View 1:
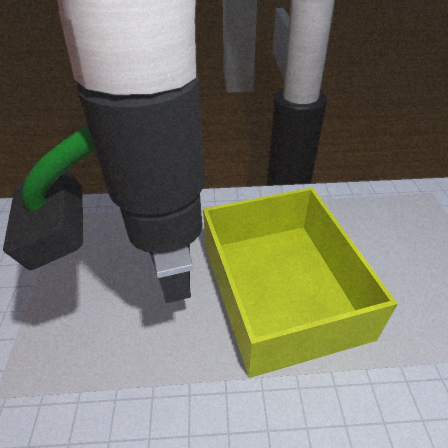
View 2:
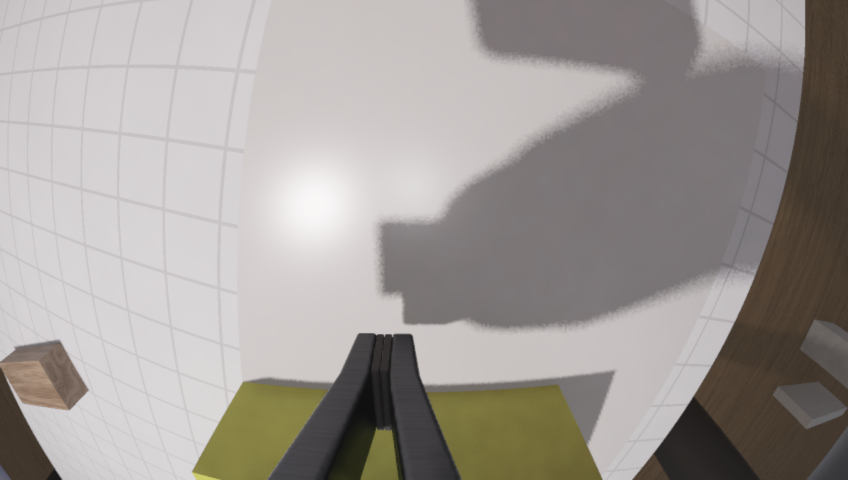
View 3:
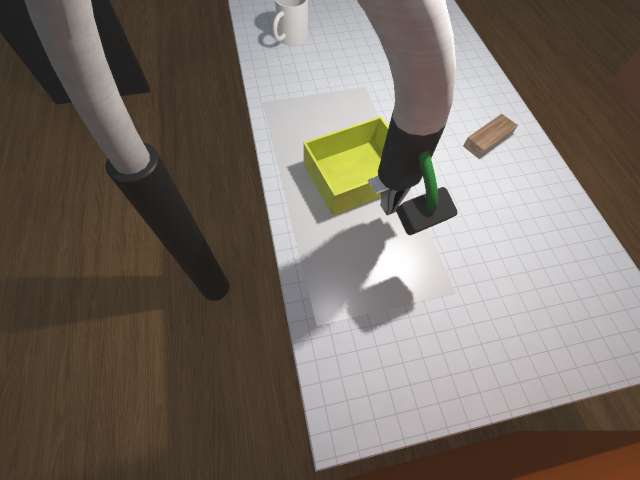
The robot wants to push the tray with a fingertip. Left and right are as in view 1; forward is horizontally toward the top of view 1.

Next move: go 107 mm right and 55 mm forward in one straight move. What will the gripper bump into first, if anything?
The tray
